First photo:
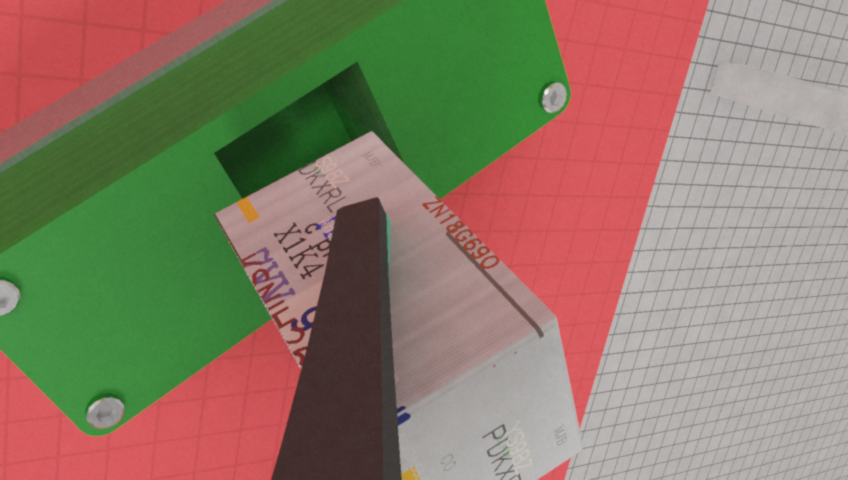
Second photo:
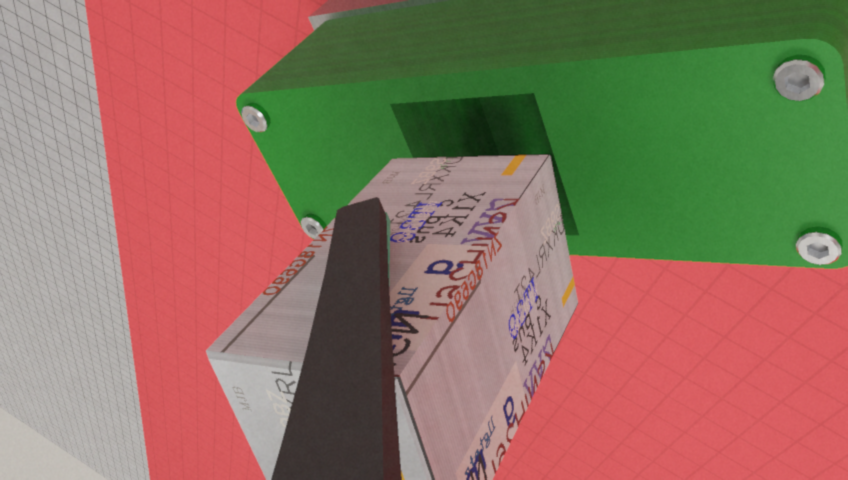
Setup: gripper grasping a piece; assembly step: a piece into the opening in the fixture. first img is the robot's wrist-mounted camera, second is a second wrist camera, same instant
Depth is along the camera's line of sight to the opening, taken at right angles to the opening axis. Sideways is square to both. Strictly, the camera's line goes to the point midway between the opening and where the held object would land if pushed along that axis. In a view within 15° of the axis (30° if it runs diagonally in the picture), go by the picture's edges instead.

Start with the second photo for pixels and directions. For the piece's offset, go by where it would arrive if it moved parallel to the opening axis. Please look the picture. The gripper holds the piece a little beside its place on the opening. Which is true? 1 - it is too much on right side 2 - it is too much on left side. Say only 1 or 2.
1
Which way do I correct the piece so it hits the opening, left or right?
left
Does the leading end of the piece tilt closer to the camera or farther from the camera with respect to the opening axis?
farther
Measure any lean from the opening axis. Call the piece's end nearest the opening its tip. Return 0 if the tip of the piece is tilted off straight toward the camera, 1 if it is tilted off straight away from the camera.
1
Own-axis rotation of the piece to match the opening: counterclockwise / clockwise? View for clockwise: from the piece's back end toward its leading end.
counterclockwise
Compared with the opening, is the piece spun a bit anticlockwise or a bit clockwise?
clockwise
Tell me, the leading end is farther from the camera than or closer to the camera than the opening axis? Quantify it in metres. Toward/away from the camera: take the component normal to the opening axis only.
closer, 0.0063 m
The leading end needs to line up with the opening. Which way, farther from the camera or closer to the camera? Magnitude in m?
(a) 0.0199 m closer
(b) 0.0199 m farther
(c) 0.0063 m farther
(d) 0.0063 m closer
c
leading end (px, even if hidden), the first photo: [321, 233]
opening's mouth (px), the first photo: [323, 173]
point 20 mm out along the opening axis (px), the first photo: [372, 210]
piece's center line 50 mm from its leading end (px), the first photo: [471, 436]
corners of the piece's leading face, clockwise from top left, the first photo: [218, 213], [367, 134], [409, 250], [279, 323]
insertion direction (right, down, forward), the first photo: [-0.51, -0.38, 0.77]
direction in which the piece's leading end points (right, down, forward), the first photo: [-0.47, -0.52, 0.72]
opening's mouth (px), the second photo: [484, 169]
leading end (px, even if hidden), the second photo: [486, 229]
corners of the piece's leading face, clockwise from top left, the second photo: [398, 160], [547, 156], [575, 297], [436, 288]
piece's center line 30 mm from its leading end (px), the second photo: [409, 339]
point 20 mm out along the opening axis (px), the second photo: [435, 236]
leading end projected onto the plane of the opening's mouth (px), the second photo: [526, 170]
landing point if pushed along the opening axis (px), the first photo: [283, 199]
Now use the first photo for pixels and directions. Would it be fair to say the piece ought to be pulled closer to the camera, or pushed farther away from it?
pushed
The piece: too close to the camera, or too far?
Too close
